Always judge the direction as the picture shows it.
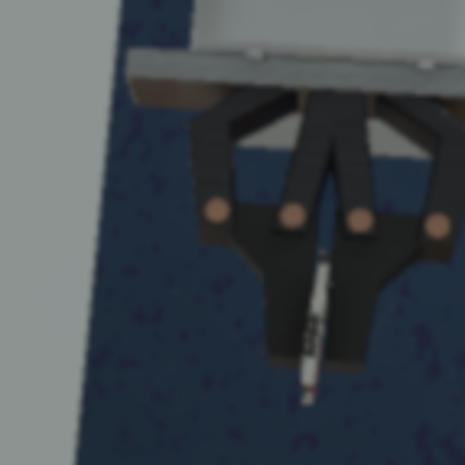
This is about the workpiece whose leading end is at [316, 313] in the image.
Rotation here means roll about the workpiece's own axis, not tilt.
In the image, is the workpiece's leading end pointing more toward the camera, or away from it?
toward
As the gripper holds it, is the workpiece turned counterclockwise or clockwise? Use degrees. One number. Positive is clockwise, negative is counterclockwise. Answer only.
4
